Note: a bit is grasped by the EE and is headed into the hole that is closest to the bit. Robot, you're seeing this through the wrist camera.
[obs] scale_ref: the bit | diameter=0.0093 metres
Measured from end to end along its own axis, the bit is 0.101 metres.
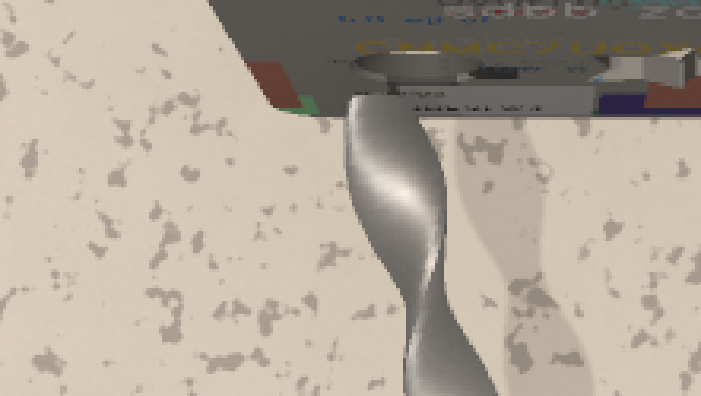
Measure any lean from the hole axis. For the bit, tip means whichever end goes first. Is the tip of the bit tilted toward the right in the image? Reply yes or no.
no

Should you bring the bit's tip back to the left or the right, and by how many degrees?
The right, 14°

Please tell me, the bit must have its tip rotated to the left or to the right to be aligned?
To the right.

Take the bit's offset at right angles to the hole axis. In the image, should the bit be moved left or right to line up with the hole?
Right
